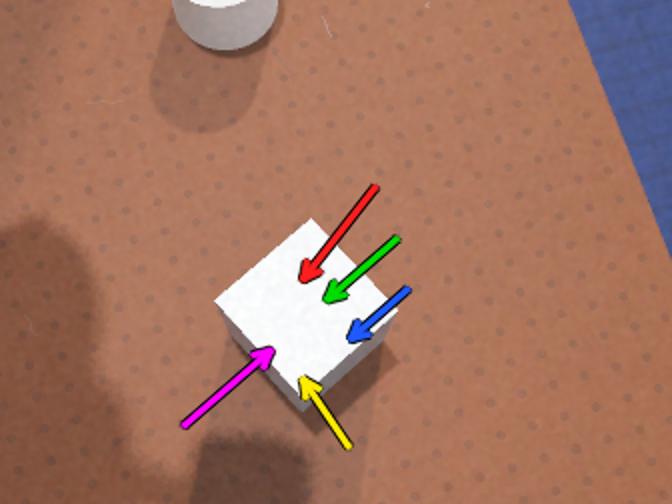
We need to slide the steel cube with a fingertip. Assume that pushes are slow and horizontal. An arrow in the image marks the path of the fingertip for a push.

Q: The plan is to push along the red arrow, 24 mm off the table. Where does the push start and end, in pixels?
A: From [375, 187] to [303, 279]

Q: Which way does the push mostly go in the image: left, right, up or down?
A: down

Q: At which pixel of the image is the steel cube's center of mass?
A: [306, 322]

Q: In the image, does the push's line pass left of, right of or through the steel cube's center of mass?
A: Left of it

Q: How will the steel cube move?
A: It slides, and turns counterclockwise by about 15° (seen from above).
